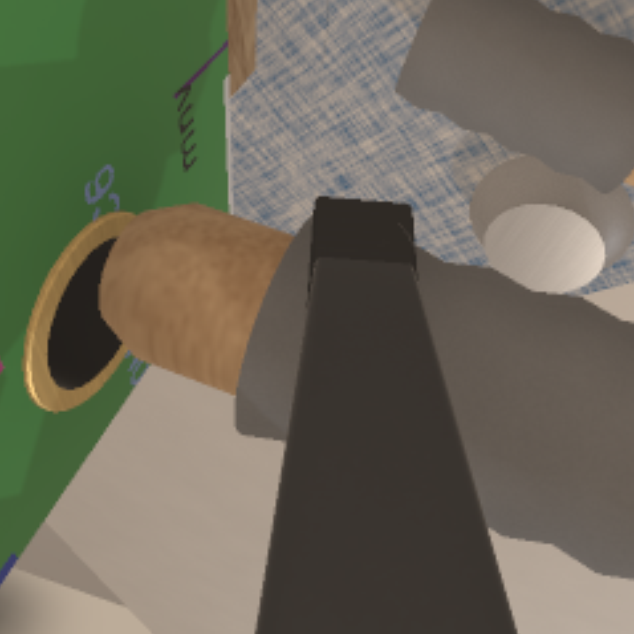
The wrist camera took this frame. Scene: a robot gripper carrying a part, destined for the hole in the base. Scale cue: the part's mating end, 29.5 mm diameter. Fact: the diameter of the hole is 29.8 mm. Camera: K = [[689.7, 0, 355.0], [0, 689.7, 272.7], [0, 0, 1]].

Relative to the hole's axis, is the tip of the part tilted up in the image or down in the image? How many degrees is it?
up, 0.5°
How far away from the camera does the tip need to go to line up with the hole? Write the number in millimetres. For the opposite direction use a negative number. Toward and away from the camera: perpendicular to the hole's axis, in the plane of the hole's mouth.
3.8
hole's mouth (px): (100, 312)
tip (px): (135, 268)
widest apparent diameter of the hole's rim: 165 px
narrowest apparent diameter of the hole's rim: 75 px
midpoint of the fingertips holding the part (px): (346, 314)
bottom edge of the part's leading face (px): (112, 325)
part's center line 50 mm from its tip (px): (397, 362)
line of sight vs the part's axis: 64.6°
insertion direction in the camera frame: [-0.94, -0.31, 0.14]
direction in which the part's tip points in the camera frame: [-0.94, -0.32, 0.15]
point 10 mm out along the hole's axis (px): (148, 330)
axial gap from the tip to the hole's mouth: 4.9 mm
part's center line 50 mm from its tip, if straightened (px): (398, 360)
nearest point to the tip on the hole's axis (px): (123, 321)
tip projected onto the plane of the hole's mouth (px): (111, 259)
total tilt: 0.5°
